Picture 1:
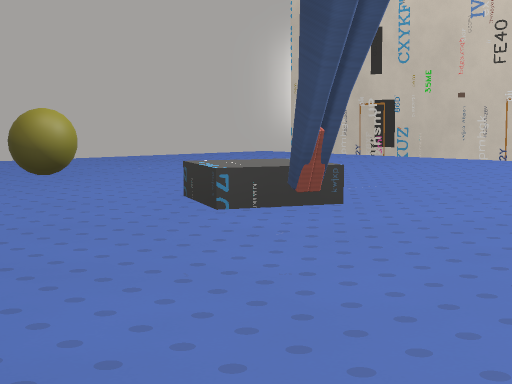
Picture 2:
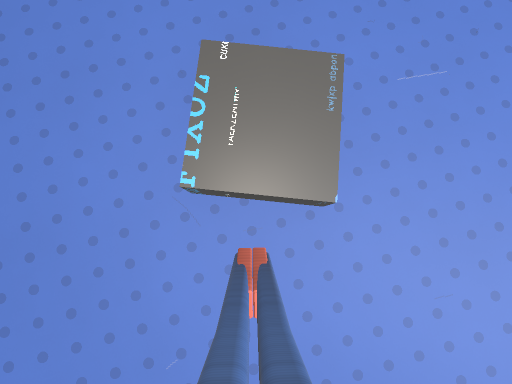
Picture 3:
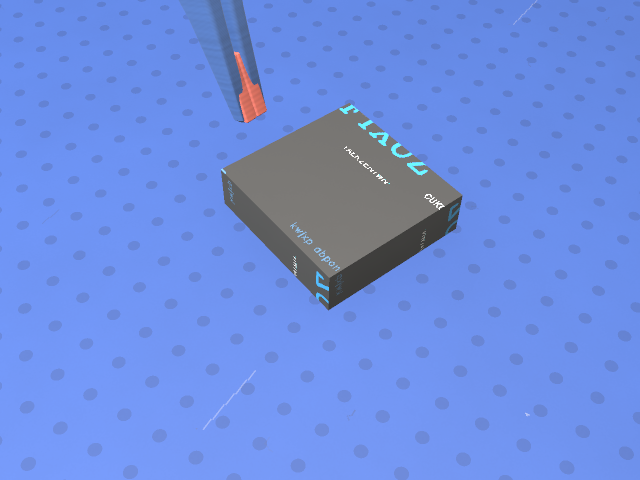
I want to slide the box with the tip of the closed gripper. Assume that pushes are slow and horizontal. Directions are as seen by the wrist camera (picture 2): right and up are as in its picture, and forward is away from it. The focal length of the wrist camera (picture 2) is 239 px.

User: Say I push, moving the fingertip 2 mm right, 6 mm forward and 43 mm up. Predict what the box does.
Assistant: It slides along with almost no turn.

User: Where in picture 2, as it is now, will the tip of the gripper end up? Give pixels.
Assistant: [256, 163]
